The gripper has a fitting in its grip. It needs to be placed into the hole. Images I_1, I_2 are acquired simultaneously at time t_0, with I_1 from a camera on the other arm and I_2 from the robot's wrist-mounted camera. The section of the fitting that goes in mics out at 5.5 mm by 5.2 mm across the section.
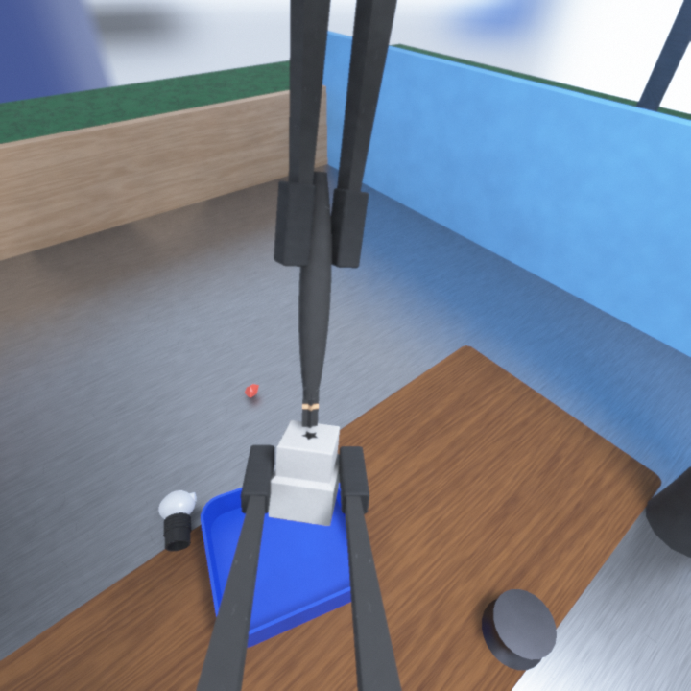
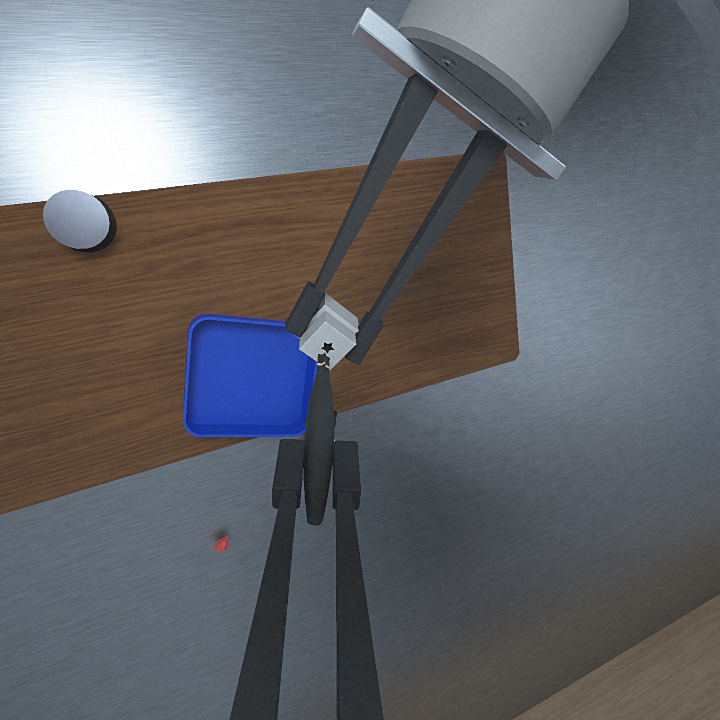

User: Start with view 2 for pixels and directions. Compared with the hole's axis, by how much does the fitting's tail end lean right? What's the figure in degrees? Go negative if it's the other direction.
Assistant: -2

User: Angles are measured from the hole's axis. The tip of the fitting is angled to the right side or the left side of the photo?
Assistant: It is angled to the right side.
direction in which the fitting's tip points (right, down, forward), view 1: [-0.06, 0.97, 0.23]
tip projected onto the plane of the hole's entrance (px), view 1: (309, 428)
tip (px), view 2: (323, 357)
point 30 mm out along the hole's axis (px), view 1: (315, 349)
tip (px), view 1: (309, 425)
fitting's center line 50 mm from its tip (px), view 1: (315, 277)
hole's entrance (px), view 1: (310, 435)

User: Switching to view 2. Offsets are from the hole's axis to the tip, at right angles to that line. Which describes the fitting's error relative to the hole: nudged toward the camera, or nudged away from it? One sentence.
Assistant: It's nudged away from the camera.

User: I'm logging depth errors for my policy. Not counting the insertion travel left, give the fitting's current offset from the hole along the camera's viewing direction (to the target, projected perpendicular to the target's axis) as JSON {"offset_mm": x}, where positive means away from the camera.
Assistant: {"offset_mm": 4.3}
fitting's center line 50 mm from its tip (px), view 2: (318, 442)

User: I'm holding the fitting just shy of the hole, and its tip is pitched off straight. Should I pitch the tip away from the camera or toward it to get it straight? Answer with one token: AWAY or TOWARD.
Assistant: AWAY

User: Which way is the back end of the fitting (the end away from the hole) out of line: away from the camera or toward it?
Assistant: Away from the camera
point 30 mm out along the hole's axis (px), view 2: (328, 387)
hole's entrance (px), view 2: (327, 347)

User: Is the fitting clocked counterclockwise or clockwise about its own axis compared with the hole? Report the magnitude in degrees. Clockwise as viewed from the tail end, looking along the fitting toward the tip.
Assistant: counterclockwise, 20°

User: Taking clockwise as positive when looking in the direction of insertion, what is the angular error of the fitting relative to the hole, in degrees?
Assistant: -20°
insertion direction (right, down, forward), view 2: [-0.07, -0.53, 0.84]
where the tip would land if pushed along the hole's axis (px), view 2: (323, 355)
